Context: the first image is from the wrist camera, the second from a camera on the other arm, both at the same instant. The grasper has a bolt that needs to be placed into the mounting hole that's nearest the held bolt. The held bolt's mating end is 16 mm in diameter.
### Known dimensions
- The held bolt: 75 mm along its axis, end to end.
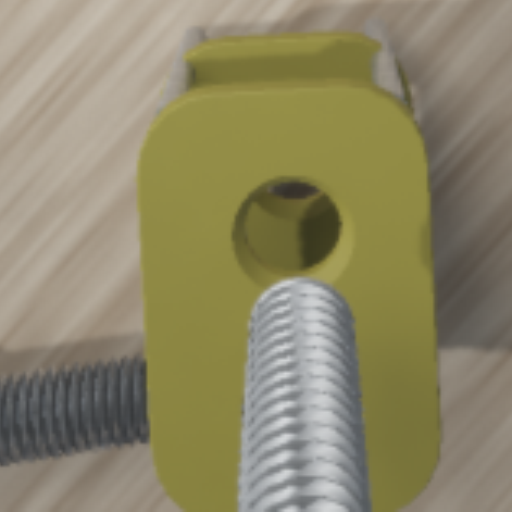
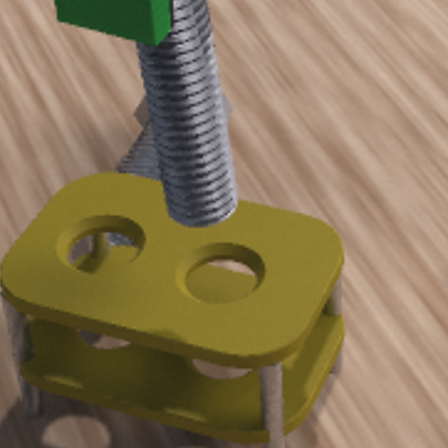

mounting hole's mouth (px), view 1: [293, 236]
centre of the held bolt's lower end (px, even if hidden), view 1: [301, 324]
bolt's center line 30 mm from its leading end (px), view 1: [304, 500]
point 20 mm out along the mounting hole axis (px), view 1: [291, 309]
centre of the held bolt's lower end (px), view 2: [203, 206]
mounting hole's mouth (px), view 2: [220, 272]
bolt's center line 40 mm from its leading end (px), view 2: [177, 55]
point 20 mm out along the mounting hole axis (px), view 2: [215, 205]
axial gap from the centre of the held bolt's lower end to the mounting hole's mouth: 20.1 mm
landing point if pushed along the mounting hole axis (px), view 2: [208, 274]
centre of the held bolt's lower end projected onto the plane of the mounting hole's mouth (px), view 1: [302, 248]

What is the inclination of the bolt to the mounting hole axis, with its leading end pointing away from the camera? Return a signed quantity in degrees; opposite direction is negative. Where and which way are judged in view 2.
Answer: -1

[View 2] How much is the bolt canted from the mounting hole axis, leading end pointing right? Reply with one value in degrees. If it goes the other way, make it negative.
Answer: 4

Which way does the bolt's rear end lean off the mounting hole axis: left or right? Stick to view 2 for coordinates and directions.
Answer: left

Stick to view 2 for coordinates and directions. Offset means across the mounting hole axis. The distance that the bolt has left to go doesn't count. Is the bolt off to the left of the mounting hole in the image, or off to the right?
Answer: It's off to the left.

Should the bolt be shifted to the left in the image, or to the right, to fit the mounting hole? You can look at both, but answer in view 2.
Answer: It should be shifted to the right.
